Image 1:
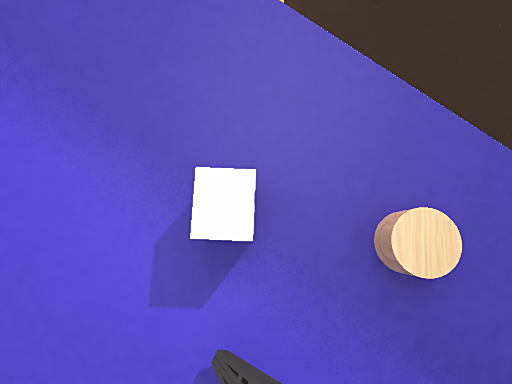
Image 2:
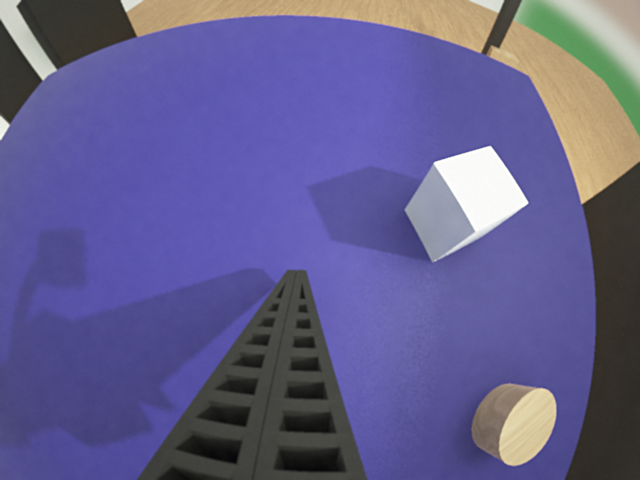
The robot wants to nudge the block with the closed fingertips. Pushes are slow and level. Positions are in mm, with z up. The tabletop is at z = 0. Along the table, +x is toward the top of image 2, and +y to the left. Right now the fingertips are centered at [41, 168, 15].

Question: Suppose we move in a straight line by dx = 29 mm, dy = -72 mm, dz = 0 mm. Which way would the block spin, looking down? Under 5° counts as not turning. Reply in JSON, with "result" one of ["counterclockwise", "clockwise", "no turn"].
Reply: {"result": "no turn"}

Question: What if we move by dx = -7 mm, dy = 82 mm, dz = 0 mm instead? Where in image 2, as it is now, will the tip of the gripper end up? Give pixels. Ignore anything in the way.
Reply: [139, 286]
